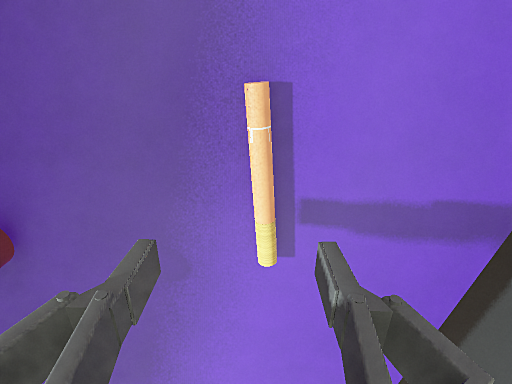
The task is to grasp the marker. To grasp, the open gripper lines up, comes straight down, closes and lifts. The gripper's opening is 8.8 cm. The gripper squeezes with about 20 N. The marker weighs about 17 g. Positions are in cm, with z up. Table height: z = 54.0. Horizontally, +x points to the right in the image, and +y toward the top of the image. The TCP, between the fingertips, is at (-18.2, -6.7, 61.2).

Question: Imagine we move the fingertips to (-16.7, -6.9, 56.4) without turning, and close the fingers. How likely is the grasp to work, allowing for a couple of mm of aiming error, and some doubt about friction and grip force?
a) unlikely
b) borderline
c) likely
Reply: a
